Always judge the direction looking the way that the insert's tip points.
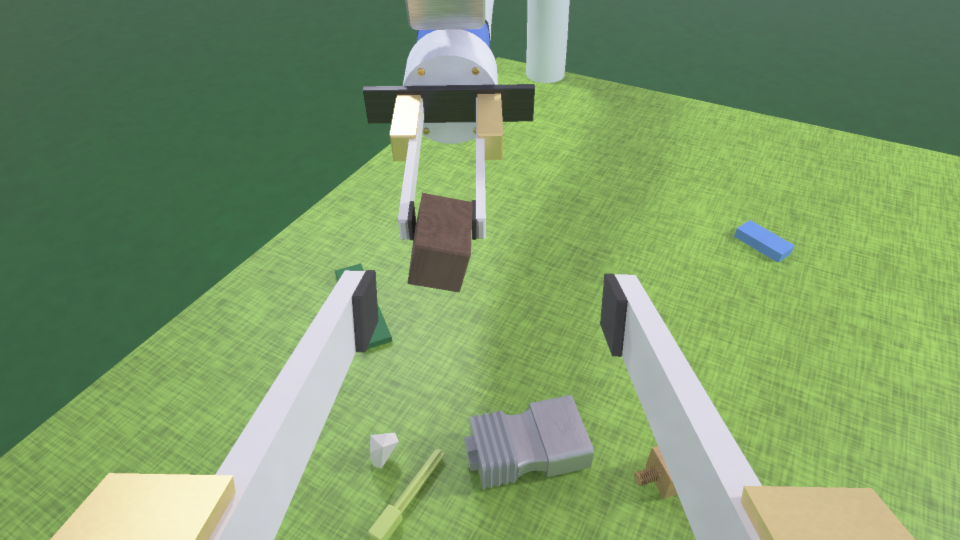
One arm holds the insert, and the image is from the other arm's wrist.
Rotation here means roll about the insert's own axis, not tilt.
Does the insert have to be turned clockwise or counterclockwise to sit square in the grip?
clockwise
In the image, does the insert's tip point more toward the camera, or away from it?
toward
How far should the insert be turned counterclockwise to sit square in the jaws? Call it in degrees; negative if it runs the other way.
-13.6
